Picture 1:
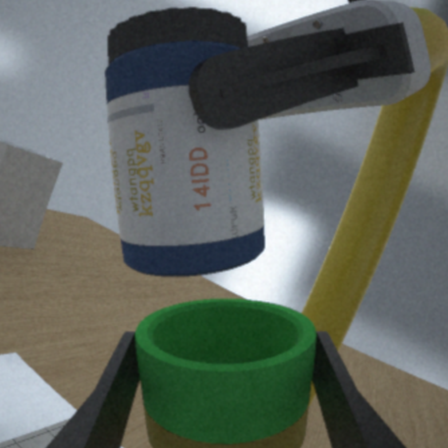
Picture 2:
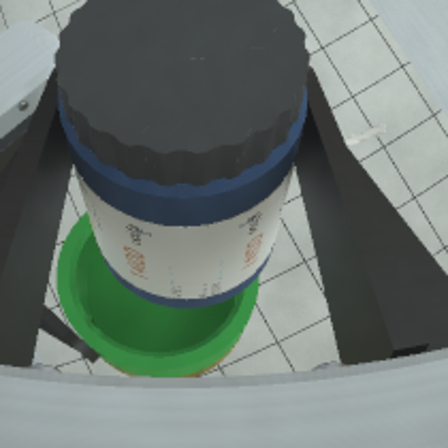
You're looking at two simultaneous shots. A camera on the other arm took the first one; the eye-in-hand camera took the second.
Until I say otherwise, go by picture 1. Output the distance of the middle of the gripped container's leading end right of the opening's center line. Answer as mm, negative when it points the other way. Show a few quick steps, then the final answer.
Leading end at [194, 255], opening at [225, 326]
Gap along the axis ≈ 29.1 mm
Pushed straight in, it lands at [196, 323]
Its miss has a component of 28.8 px left
Scale that way ≈ 2.44 px/mm
Offset = 28.8 / 2.44 = 11.8 mm
Final answer: -11.8
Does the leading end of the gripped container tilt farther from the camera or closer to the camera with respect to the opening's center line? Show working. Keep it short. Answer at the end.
If it were straight, the gripped container would be seen about 78° from end-on
It's seen about 75° from end-on
Its rear end leans 78 - 75 = 3° closer to the camera, so its leading end points farther from the camera
Final answer: Farther
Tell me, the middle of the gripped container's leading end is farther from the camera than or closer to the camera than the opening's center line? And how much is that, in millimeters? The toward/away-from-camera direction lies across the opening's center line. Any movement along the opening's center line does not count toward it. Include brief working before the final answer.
Picture 1: leading end at [194, 255], opening at [225, 326]
Picture 2: leading end at [186, 230], opening at [157, 273]
Let g be the gap along the axis, d the offset away from picture 1's camera, and s the offset to the right in picture 1
s ≈ -11.8 mm
In picture 1 it looks 28.2 mm out along the axis: 0.92 g + 0.39 d + 0.02 s = 28.2
In picture 2 it looks 12.9 mm out along the axis: 0.28 g - 0.71 d - 0.65 s = 12.9
Solving: g = 29.2 mm, d = 4.1 mm
Final answer: Farther, 4.1 mm
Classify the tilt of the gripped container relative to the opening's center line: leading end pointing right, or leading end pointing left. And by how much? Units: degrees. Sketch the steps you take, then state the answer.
Leading end at [194, 255]
50 mm back along its center line: [183, 126]
If it were straight, that would be at [193, 127]
The difference has a component of 9.1 px left
At about 2.62 px/mm, that's 9.1 / 2.62 = 3.5 mm
Its rear end leans asin(3.5 / 50) = 4° that way, so its leading end points right
Final answer: Right, 4°
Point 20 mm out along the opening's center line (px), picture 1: [225, 279]
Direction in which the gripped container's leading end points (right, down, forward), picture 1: [0.07, 0.97, 0.23]
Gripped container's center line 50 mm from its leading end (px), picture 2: [183, 146]
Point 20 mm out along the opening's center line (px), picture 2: [154, 257]
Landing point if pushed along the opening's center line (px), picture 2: [186, 256]
